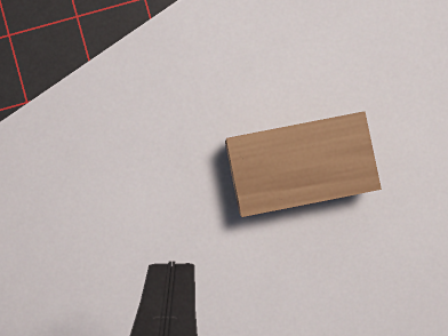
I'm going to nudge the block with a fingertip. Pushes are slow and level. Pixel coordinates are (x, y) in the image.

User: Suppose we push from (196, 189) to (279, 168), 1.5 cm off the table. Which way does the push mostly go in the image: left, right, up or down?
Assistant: right

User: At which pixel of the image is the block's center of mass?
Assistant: (299, 164)

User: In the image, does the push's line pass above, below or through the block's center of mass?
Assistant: Through it

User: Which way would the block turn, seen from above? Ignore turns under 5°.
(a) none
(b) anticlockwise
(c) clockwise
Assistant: a
